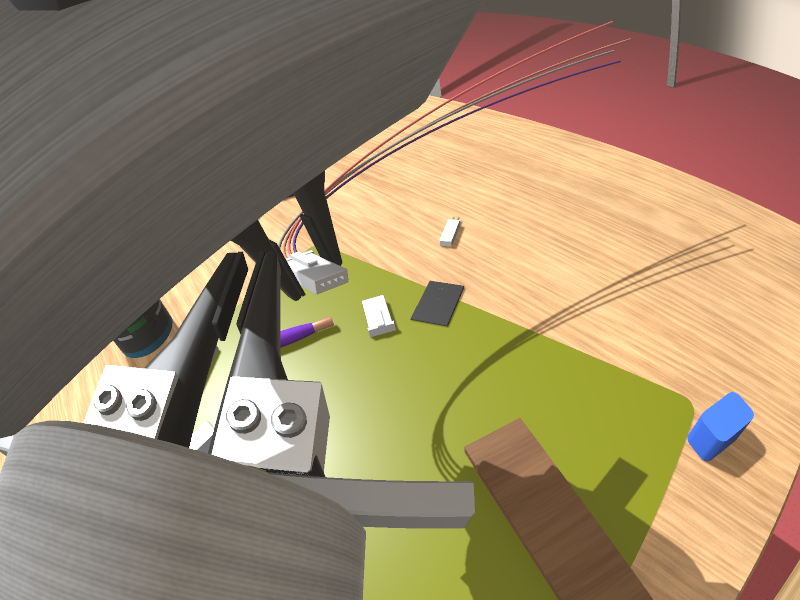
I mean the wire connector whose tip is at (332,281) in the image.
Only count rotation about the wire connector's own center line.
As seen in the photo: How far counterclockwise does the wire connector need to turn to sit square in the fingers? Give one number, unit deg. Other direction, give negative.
20

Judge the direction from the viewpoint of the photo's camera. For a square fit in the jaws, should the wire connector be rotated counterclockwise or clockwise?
counterclockwise

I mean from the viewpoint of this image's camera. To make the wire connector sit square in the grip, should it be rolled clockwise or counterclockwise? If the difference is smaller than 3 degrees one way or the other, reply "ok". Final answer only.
counterclockwise

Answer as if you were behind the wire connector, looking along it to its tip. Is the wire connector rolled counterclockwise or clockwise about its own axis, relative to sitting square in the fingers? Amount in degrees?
20 degrees counterclockwise
